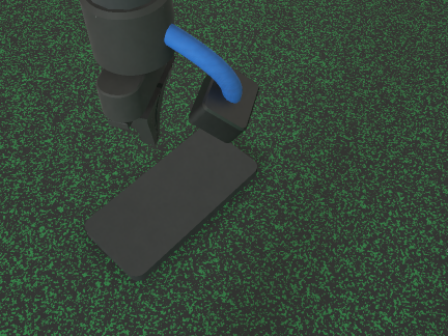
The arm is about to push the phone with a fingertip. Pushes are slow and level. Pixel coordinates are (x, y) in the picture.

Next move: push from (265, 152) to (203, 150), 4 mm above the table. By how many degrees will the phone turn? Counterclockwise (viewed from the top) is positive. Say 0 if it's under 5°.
18
